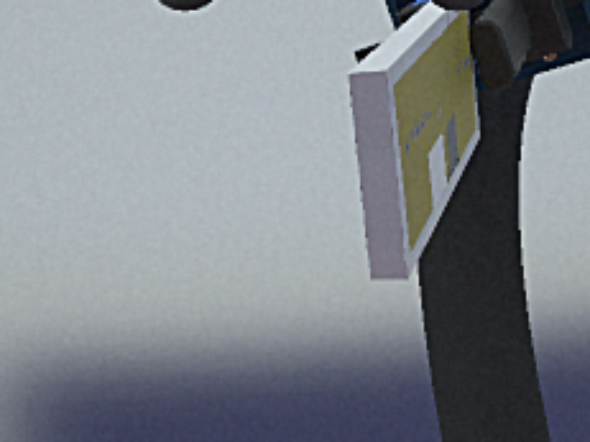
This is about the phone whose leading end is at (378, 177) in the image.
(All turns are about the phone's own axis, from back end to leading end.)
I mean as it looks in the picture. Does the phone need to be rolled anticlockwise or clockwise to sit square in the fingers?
anticlockwise
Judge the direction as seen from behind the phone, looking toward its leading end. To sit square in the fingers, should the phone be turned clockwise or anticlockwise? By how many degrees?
clockwise, 14°
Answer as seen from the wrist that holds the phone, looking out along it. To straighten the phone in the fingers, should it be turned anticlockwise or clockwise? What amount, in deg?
clockwise, 14°
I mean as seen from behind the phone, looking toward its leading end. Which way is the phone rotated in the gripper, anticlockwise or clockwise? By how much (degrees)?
anticlockwise, 14°
